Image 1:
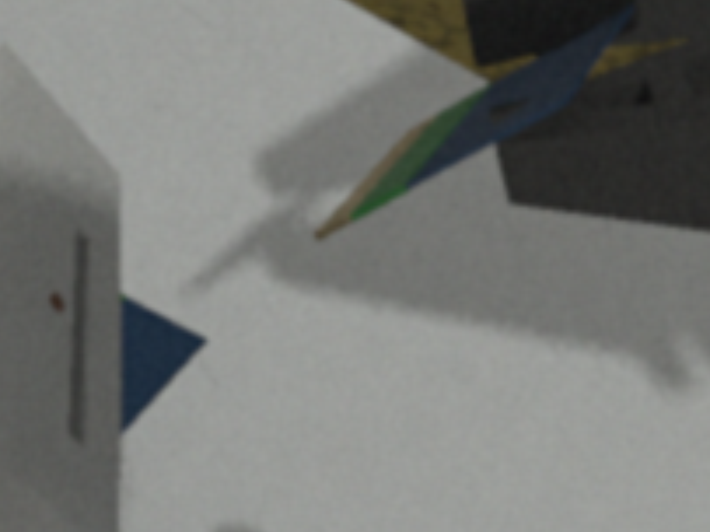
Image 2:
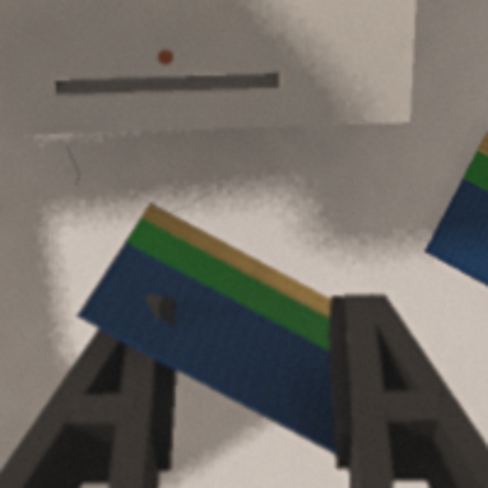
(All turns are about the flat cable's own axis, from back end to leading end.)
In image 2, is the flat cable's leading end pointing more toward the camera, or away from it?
away
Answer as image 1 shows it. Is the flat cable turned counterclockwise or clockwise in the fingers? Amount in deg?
27° clockwise
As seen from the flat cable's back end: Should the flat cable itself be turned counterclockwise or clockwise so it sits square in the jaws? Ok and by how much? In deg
27° counterclockwise
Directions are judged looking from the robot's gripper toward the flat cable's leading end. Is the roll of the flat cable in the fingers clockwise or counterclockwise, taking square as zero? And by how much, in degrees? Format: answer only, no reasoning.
27° clockwise
